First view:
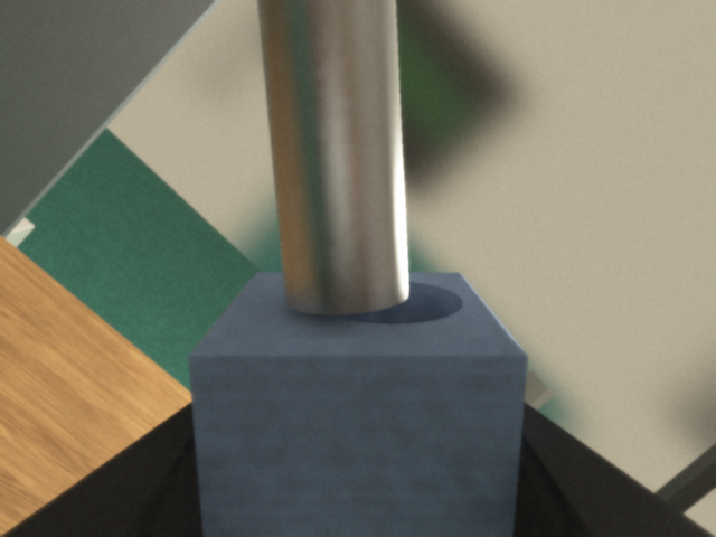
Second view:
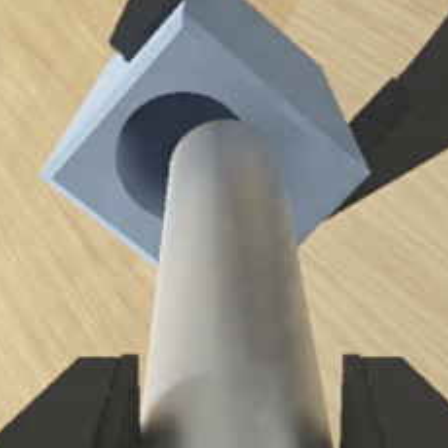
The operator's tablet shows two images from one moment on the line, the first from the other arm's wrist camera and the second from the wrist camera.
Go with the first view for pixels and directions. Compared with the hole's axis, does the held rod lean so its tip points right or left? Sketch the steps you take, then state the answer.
Tip at (347, 297)
30 mm back along its center line: (332, 78)
If it were straight, that would be at (345, 76)
The difference has a component of 14.3 px left
At about 7.6 px/mm, that's 14.3 / 7.6 = 1.9 mm
Its rear end leans asin(1.9 / 30) = 4° that way, so its tip points right
So: right

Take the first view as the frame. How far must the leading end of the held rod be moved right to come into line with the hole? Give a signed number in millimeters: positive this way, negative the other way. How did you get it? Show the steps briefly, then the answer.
Tip at (347, 297), hole at (388, 299)
Gap along the axis ≈ 1.2 mm
Pushed straight in, it lands at (347, 305)
Its miss has a component of 41.7 px left
Scale that way ≈ 6.77 px/mm
Offset = 41.7 / 6.77 = 6.2 mm
So: 6.2

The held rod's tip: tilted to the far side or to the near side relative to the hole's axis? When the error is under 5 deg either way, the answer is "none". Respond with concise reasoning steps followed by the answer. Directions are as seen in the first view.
If it were straight, the held rod would be seen about 73° from end-on
It's seen about 76° from end-on
Its rear end leans 76 - 73 = 3° to the far side, so its tip points to the near side
So: none

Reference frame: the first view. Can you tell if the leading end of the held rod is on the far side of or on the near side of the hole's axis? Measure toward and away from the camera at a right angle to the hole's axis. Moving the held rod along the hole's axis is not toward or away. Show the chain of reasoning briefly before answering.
The first view: tip at (347, 297), hole at (388, 299)
The second view: tip at (226, 172), hole at (184, 158)
Let g be the gap along the axis, d the offset away from the first view's camera, and s the offset to the right in the first view
s ≈ -6.2 mm
In the first view it looks 0.2 mm out along the axis: 0.96 g + 0.29 d + 0.01 s = 0.2
In the second view it looks 1.1 mm out along the axis: 0.32 g + 0.79 d - 0.52 s = 1.1
Solving: g = 1.2 mm, d = -3.2 mm
So: near side
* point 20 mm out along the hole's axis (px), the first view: (390, 163)
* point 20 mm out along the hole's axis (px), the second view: (176, 205)
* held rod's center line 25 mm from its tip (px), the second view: (228, 248)
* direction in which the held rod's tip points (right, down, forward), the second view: [-0.04, -0.36, 0.93]
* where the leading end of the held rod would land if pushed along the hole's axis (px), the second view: (226, 169)

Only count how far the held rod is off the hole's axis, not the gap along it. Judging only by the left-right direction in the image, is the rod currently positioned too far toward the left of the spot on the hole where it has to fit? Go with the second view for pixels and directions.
No

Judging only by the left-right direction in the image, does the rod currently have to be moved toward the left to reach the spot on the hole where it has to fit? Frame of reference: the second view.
Yes
